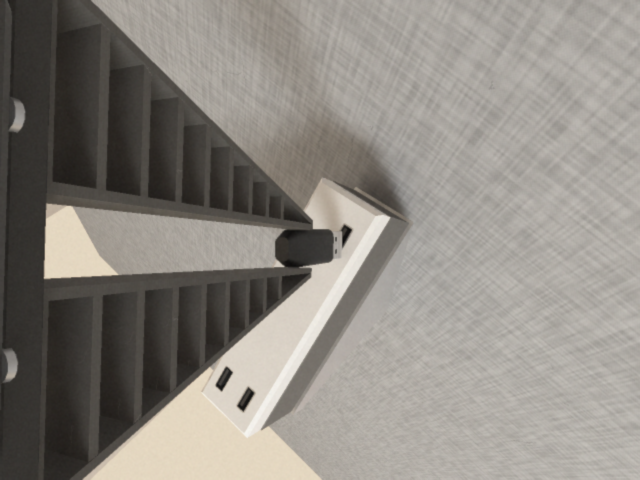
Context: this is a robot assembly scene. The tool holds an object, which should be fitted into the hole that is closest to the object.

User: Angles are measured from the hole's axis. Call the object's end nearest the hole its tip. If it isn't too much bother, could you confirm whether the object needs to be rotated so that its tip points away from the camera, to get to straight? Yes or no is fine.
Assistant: Yes
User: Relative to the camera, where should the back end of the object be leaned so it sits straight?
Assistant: Toward the camera
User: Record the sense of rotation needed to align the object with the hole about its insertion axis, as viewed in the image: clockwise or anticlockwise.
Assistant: clockwise
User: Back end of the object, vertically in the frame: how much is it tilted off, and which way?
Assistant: 5°, down
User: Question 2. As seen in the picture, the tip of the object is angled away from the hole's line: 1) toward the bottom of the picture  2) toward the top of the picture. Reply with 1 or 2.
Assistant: 2
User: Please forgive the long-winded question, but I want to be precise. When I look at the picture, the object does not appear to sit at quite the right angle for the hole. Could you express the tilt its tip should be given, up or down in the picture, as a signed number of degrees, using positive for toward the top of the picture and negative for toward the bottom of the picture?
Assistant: -5°
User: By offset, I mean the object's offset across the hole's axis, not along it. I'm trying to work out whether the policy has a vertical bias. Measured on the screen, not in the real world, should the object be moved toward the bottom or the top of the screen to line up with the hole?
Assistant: Top
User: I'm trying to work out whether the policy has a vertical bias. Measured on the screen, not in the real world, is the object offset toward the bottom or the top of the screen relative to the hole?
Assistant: Bottom
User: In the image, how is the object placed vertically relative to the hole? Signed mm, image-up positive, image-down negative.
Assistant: -2.9 mm
